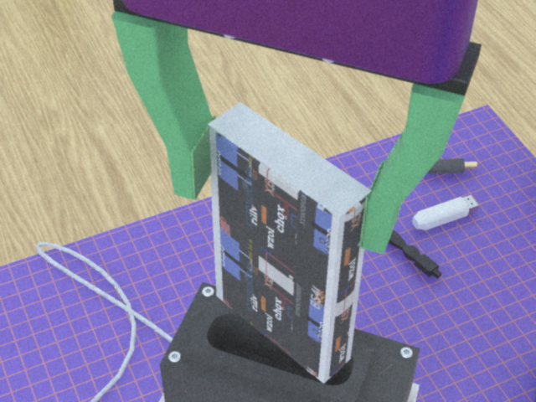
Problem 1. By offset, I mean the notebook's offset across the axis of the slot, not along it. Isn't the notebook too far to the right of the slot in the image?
Yes
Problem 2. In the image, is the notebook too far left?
No
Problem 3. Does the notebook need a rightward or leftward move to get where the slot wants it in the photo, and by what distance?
Leftward, 1 mm
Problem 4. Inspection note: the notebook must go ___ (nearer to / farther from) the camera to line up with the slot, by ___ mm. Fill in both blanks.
Nearer to, 5 mm
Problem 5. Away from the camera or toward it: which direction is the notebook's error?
Away from the camera.
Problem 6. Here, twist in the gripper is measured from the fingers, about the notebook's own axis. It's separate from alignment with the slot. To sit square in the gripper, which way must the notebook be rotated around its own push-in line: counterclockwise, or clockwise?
It must be rotated counterclockwise, by 24 degrees.
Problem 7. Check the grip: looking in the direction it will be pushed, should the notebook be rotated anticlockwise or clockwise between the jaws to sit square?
It should be rotated anticlockwise between the jaws.
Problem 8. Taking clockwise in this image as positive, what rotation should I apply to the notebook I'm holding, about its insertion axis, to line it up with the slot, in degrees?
-24°
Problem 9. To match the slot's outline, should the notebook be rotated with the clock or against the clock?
against
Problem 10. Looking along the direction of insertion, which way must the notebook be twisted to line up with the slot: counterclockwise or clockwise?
counterclockwise
